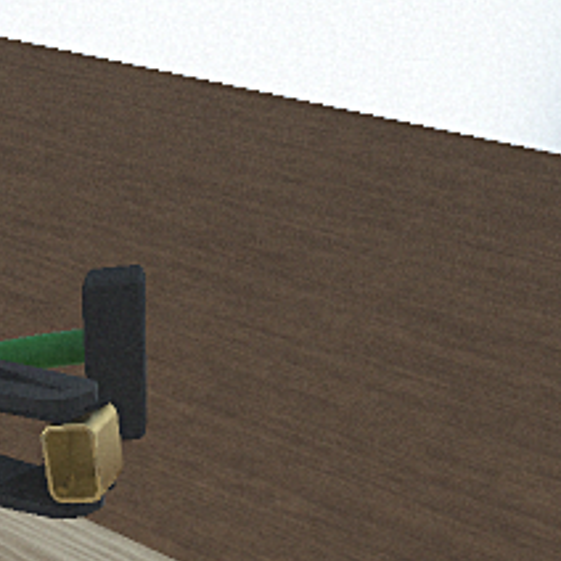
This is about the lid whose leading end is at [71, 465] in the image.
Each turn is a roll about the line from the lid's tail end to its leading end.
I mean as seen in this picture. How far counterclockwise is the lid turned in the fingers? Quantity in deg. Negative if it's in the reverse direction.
4.5
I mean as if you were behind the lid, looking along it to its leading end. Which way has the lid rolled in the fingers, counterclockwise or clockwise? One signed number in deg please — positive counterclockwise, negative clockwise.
-4.5
